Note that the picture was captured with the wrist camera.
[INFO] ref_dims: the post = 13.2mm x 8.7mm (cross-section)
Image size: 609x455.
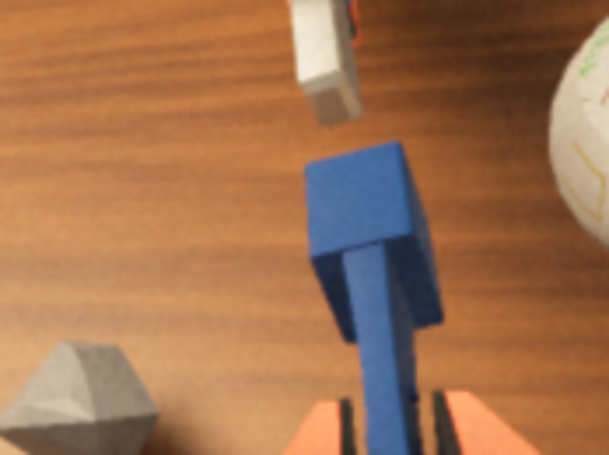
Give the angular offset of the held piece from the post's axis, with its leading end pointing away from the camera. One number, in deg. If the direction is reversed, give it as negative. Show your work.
If it were straight, the held piece would be seen about 48° from end-on
It's seen about 43° from end-on
Its rear end leans 48 - 43 = 5° nearer to the camera, so its leading end points further from the camera
So: 5
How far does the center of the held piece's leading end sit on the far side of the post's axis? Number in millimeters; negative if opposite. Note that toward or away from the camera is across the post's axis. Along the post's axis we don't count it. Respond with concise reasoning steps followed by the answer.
Leading end at (368, 196), post at (332, 106)
Gap along the axis ≈ 25.7 mm
Pushed straight on, it lands at (352, 91)
Its miss has a component of 12.4 px nearer to the camera
Scale that way ≈ 3.98 px/mm
Offset = 12.4 / 3.98 = 3.1 mm
So: -3.1
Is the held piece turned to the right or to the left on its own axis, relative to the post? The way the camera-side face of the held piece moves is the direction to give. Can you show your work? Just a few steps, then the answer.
Across its leading end, its midline runs from (320, 207) to (415, 184)
Matched to the post, that would run from (321, 210) to (414, 182)
So it's rolled about 4° to the right
So: right
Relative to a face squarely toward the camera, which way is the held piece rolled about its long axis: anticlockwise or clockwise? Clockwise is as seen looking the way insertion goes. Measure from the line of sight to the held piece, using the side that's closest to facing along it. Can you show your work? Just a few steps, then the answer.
Across its leading end, its midline runs from (320, 207) to (415, 184)
Square to the camera, that would run from (319, 201) to (417, 190)
So it's rolled about 10° anticlockwise
So: anticlockwise
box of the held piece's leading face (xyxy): [302, 138, 430, 250]
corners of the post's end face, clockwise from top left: (305, 91), (339, 80), (358, 121), (326, 131)
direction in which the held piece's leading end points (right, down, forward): [-0.04, -0.56, 0.83]
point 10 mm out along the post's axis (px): (337, 145)
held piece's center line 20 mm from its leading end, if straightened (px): (382, 293)
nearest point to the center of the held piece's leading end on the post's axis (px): (346, 211)
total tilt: 5°
